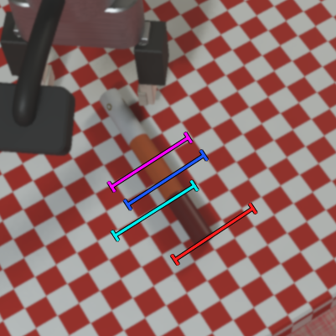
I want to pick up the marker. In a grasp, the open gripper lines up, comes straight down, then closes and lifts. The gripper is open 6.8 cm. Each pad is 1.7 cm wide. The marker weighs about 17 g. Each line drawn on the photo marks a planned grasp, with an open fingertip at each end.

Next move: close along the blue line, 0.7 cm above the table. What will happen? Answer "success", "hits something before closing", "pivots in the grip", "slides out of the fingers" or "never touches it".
success
